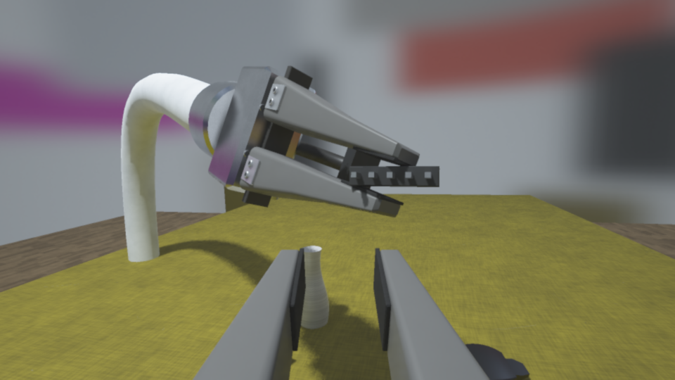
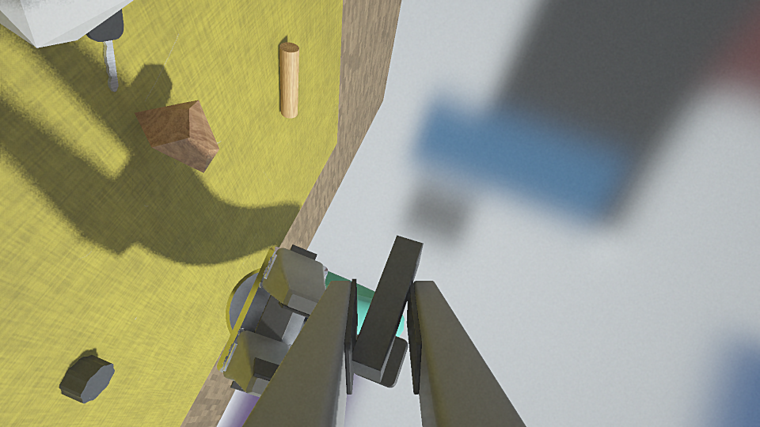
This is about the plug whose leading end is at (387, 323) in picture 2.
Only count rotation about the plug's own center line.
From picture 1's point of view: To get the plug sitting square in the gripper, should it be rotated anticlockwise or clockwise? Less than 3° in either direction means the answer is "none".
Clockwise
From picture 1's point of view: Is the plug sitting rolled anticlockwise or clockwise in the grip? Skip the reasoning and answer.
Anticlockwise
